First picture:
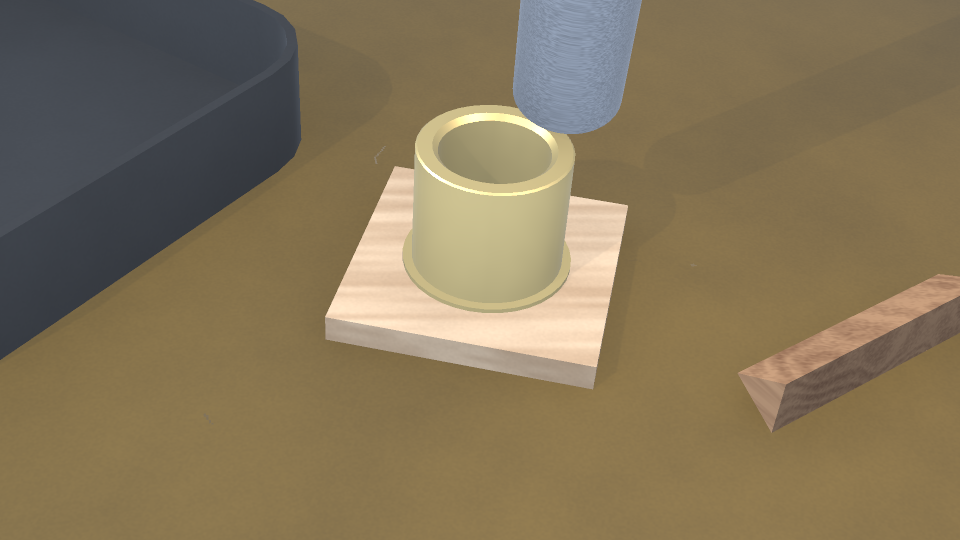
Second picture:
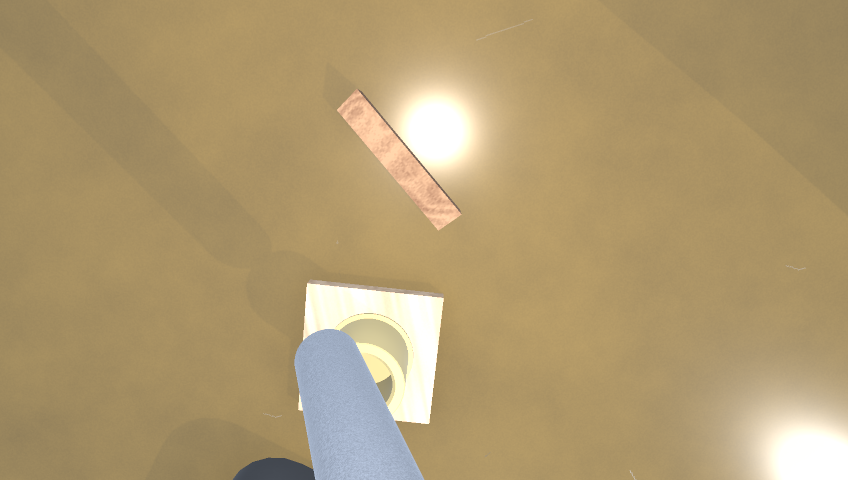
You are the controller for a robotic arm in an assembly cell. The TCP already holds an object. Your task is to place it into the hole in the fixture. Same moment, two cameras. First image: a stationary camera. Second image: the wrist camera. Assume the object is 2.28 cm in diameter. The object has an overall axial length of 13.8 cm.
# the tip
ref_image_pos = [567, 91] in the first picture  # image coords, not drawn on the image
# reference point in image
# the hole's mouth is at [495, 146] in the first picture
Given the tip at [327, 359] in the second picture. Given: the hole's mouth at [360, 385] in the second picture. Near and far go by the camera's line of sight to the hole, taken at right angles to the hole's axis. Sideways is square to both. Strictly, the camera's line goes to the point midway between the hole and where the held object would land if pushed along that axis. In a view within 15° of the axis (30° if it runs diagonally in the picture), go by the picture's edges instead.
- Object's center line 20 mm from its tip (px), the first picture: [577, 23]
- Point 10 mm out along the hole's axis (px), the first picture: [498, 105]
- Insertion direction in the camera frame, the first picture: [-0.06, 0.77, 0.63]
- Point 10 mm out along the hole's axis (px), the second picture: [356, 397]
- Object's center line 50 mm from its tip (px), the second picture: [350, 427]
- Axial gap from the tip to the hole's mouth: 9 mm
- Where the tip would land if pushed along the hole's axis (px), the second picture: [331, 350]
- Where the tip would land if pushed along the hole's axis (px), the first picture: [563, 127]
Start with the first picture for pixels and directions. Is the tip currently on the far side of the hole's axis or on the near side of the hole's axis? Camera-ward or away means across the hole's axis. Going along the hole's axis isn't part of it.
Far side
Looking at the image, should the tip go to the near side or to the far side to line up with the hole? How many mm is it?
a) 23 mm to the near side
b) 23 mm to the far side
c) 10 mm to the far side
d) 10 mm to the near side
d
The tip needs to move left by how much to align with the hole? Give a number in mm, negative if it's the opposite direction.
14
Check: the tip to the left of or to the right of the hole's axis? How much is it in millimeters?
Right, 14 mm
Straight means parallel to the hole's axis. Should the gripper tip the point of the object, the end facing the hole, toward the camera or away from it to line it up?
Toward the camera
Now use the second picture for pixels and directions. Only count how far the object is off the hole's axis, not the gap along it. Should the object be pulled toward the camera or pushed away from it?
pushed
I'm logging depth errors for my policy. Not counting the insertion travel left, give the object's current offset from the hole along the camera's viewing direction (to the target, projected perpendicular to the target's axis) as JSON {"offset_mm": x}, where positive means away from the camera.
{"offset_mm": -9}
